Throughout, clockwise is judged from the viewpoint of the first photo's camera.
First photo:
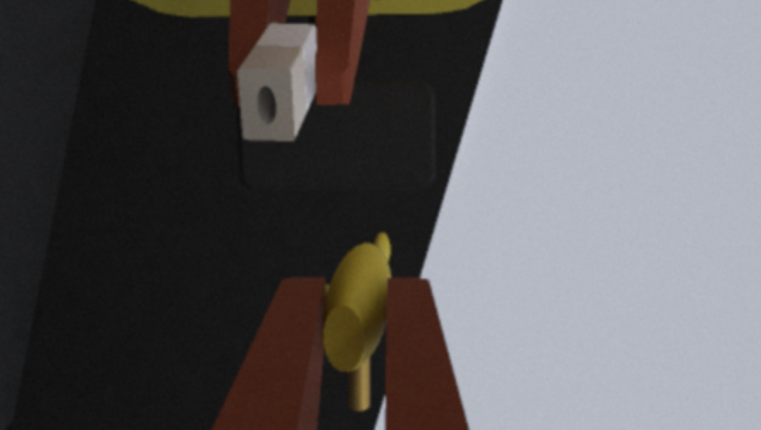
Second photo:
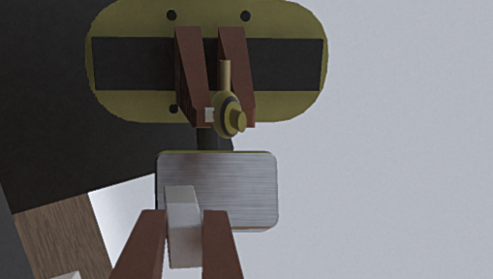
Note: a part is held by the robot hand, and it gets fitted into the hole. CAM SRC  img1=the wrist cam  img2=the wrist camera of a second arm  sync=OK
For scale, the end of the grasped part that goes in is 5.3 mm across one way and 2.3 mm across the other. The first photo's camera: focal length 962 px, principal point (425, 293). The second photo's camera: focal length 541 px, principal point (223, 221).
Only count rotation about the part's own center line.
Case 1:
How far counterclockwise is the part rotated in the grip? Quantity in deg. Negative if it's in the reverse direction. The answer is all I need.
0
